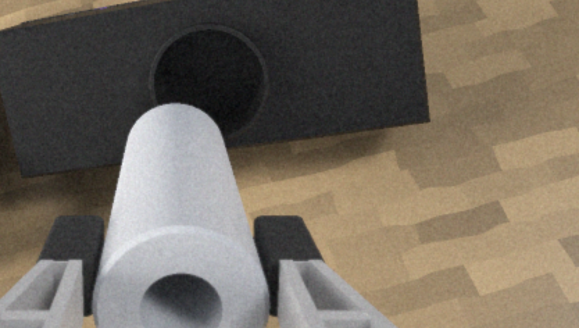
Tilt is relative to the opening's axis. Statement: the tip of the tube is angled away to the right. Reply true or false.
false
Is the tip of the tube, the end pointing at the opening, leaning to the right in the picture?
No
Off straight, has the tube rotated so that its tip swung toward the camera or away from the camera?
Away from the camera
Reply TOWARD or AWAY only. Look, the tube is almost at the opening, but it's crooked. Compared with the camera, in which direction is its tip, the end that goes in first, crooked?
AWAY
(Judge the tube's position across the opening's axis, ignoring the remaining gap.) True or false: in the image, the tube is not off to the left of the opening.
False
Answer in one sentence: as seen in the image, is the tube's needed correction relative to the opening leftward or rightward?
Its needed correction is rightward.
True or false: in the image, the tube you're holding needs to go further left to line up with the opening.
False
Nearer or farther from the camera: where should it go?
nearer
